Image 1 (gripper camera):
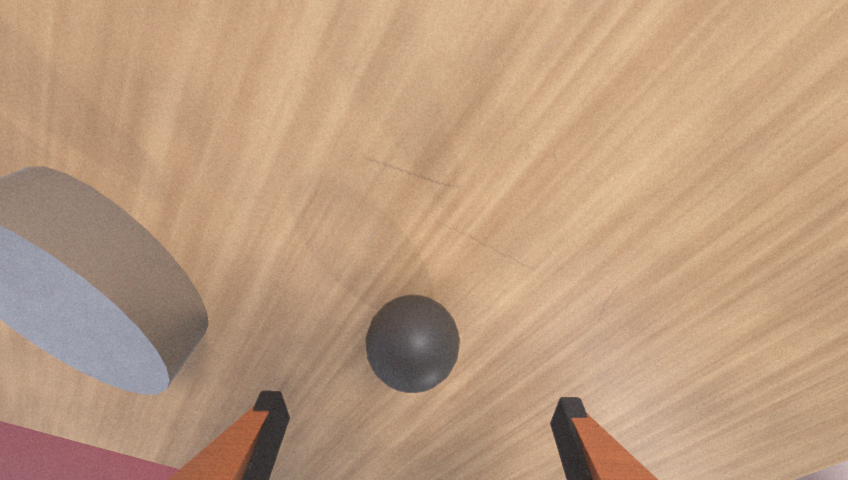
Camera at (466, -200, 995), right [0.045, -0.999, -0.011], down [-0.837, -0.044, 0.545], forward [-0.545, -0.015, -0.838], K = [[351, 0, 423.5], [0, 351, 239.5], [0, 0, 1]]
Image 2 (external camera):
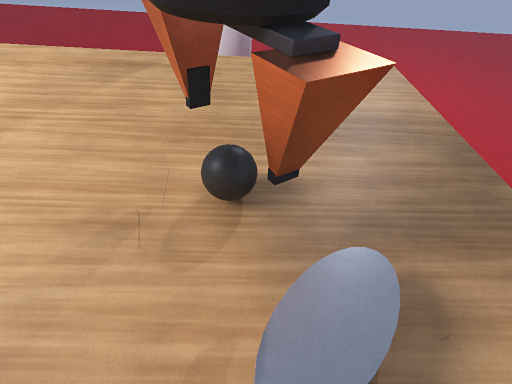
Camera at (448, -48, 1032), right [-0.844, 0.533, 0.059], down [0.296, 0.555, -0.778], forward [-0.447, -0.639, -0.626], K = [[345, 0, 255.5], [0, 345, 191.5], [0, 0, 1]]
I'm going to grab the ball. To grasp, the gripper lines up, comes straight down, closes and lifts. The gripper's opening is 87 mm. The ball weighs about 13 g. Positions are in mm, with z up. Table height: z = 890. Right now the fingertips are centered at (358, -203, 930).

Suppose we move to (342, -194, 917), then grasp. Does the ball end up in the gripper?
No.
